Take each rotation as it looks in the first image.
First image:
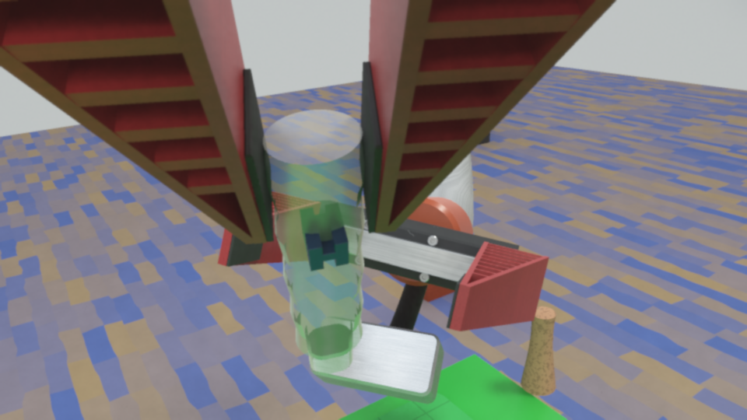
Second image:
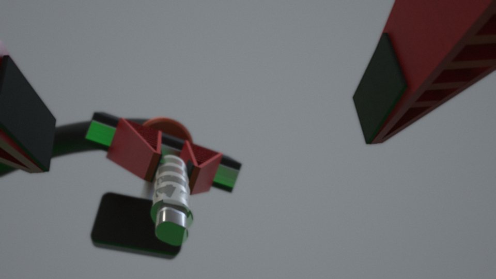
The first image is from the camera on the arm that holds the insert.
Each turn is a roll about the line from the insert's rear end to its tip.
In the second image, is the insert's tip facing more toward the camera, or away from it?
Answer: Toward

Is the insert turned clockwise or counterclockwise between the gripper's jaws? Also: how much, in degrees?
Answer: Counterclockwise, 7°
